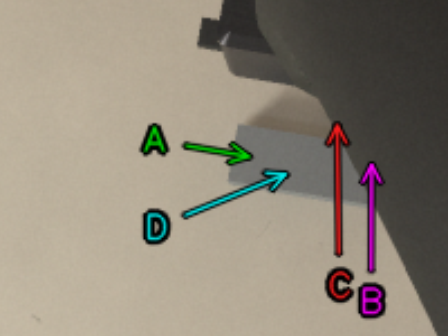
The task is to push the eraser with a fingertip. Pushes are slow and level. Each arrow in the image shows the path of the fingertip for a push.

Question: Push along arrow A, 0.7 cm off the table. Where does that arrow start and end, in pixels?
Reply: From (185, 145) to (248, 156)

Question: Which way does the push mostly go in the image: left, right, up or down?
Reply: right

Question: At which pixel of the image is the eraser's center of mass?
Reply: (304, 166)

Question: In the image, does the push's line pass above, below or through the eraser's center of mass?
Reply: Through it

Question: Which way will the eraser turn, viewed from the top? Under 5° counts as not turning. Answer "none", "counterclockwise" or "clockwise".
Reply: none
